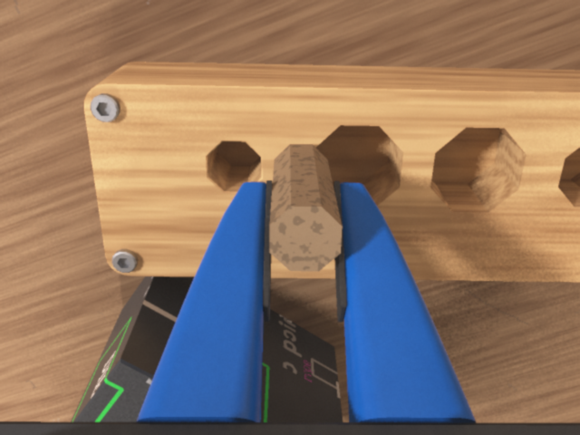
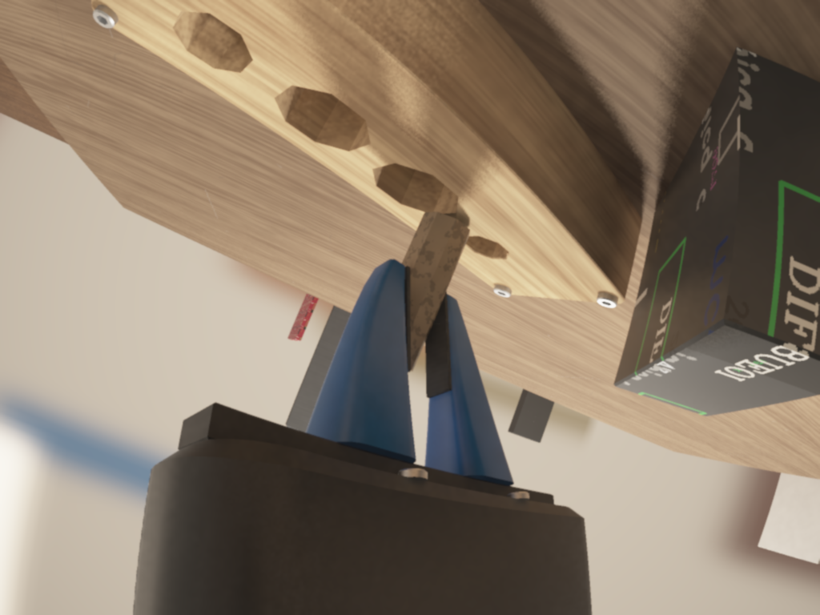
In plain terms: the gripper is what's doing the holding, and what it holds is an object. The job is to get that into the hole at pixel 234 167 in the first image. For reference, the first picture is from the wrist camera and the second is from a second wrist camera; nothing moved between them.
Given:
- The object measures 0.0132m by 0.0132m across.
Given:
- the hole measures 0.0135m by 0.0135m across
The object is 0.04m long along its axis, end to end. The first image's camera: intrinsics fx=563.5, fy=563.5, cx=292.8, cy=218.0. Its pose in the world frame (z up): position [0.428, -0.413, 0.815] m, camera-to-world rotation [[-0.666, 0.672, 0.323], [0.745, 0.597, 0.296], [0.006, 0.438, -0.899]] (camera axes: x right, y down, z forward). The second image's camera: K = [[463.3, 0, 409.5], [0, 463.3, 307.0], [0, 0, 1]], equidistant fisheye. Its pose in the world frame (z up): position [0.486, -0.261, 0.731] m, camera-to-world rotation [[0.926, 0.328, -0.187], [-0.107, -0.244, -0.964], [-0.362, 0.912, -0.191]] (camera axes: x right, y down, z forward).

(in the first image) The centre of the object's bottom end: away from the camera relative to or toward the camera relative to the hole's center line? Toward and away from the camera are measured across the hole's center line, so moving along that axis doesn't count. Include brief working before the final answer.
The first image: tip at [300, 169], hole at [234, 167]
The second image: tip at [446, 224], hole at [485, 247]
Let g be the gap along the axis, d the offset away from the first image's camera, and s the offset to the right in the first image
s ≈ 16.6 mm
In the first image it looks -3.5 mm out along the axis: 0.37 g + 0.92 d - 0.15 s = -3.5
In the second image it looks -2.4 mm out along the axis: 0.93 g - 0.23 d - 0.28 s = -2.4
Solving: g = 2.0 mm, d = -1.9 mm
Answer: toward

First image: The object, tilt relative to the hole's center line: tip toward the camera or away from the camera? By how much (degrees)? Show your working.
If it were straight, the object would be seen about 21° from end-on
It's seen about 19° from end-on
Its tail end leans 21 - 19 = 2° toward the camera, so its tip points away from the camera
Answer: away, 2°
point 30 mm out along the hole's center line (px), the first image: [221, 219]
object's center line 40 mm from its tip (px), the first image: [305, 239]
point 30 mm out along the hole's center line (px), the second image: [451, 342]
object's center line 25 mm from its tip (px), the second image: [411, 307]
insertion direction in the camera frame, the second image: [0.36, -0.91, 0.19]
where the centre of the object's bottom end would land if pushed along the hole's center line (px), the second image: [449, 218]
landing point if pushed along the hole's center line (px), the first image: [300, 167]

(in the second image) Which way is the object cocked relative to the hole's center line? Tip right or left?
right
